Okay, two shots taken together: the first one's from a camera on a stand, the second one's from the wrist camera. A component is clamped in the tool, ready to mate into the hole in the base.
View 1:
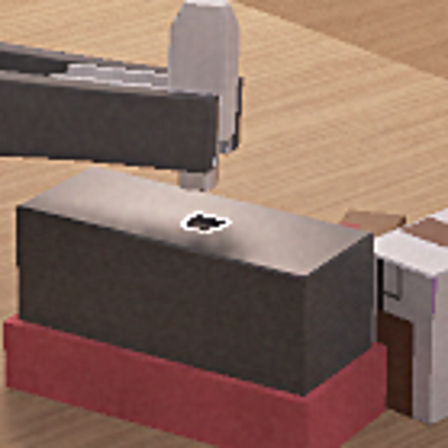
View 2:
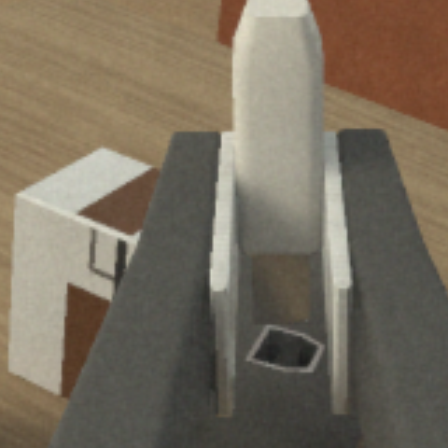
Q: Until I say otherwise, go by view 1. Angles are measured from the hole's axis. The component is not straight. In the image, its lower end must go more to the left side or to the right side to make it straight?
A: right
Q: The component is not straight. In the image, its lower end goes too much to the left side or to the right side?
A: left
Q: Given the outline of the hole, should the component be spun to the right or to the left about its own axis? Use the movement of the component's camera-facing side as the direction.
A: Left
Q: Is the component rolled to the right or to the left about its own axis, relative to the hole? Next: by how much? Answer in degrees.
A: Right, 18°
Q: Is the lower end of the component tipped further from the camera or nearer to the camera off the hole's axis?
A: Nearer
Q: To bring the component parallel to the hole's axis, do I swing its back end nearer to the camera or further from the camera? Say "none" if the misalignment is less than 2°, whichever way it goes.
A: Nearer
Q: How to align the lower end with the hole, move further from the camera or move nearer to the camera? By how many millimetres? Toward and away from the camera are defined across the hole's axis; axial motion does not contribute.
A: Nearer, 2.4 mm
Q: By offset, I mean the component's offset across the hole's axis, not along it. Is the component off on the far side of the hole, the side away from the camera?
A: Yes
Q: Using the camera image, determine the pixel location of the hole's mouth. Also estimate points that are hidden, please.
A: x=204, y=223
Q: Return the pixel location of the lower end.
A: x=196, y=186
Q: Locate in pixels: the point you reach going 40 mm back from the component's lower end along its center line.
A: x=206, y=13
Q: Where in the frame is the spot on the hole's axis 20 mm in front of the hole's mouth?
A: x=203, y=140
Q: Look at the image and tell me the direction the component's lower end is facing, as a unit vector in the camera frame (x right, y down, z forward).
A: [-0.08, 0.97, 0.22]
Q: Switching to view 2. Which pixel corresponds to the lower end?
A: x=281, y=309
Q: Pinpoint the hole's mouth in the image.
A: x=287, y=350
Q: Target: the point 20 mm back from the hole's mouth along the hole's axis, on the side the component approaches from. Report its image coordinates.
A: x=306, y=224
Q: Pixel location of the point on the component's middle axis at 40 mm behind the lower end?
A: x=277, y=24
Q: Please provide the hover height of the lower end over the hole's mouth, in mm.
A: 7.9 mm
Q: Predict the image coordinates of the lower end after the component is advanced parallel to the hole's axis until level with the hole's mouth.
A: x=273, y=358
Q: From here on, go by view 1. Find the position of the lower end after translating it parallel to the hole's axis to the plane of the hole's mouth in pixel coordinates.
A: x=196, y=219
